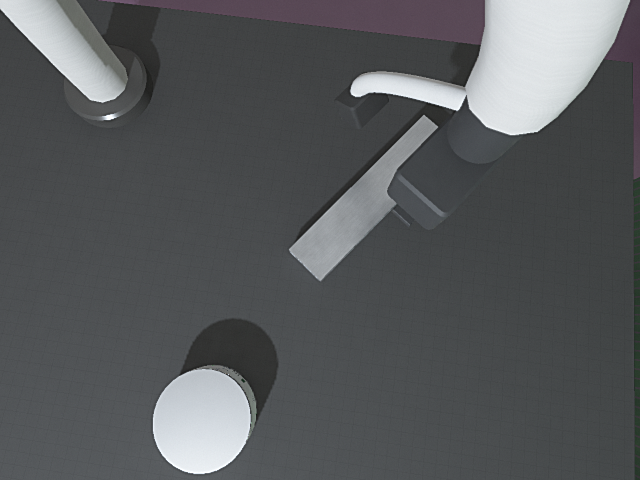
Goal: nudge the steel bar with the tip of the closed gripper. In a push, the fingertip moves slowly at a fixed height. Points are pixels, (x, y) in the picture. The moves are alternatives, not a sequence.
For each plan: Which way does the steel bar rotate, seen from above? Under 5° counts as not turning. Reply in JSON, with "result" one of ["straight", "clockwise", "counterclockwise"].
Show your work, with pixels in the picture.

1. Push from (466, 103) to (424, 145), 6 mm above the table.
Center of mass: (373, 197)
The line of the push goes through the center of mass.
That leaves almost no lever to turn it.
Answer: {"result": "straight"}

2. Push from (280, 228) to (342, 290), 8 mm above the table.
Center of mass: (373, 197)
Looking along the push, its line passes 90 mm right of the center of mass.
Pushing on the right turns it counterclockwise.
Answer: {"result": "counterclockwise"}

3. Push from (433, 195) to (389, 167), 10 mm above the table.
Center of mass: (373, 197)
Looking along the push, its line passes 35 mm right of the center of mass.
Pushing on the right turns it counterclockwise.
Answer: {"result": "counterclockwise"}

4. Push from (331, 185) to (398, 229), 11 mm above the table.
Center of mass: (373, 197)
Looking along the push, its line passes 15 mm right of the center of mass.
Pushing on the right turns it counterclockwise.
Answer: {"result": "counterclockwise"}

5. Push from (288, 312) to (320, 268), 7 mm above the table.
Center of mass: (373, 197)
The line of the push goes through the center of mass.
That leaves almost no lever to turn it.
Answer: {"result": "straight"}
